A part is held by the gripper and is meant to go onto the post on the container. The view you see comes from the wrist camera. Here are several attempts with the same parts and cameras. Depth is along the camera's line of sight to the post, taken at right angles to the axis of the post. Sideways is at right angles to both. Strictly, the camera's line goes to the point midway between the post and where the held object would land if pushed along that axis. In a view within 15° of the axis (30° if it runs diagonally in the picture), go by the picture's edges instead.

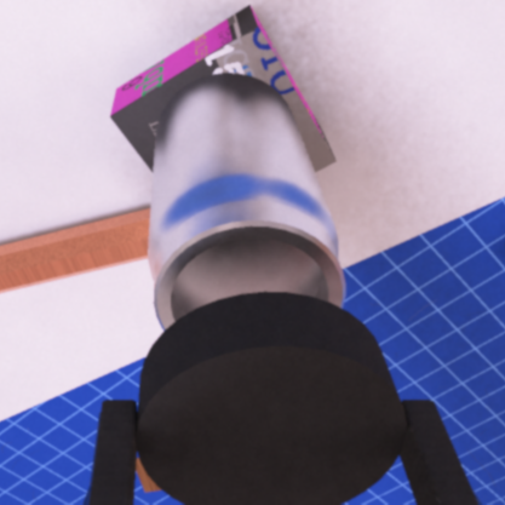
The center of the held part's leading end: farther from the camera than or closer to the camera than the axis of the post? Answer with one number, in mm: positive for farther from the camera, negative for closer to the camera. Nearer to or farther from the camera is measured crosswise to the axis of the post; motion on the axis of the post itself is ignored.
0
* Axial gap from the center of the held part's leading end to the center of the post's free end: 27 mm

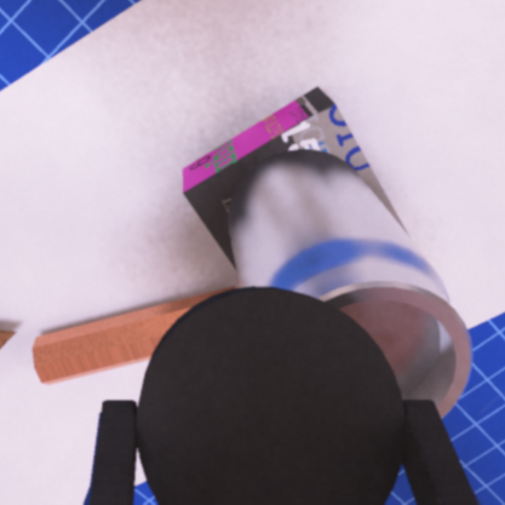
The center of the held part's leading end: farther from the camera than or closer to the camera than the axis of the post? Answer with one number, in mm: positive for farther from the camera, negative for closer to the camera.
-10
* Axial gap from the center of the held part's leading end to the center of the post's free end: 12 mm

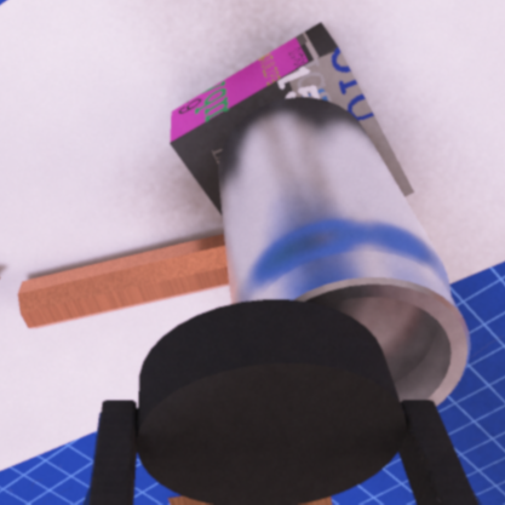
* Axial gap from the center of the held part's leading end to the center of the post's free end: 4 mm

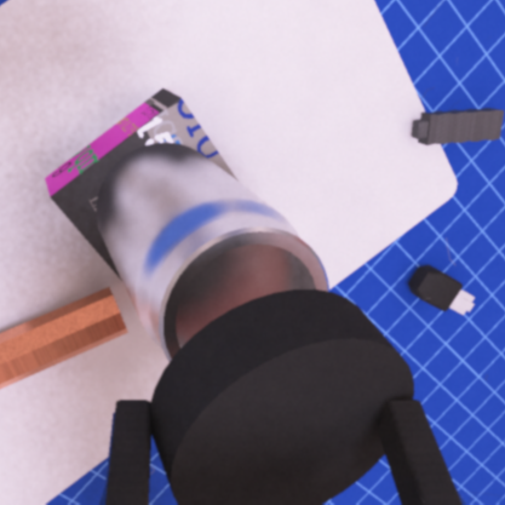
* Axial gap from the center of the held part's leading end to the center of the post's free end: 31 mm

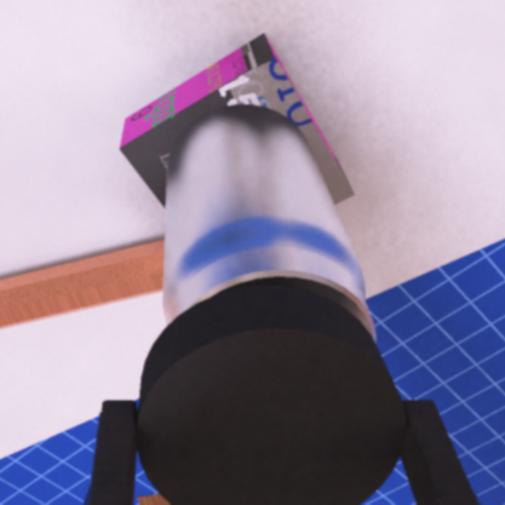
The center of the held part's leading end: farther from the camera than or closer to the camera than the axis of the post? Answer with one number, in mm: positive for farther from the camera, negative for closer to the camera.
-3
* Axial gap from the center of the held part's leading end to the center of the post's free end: 12 mm
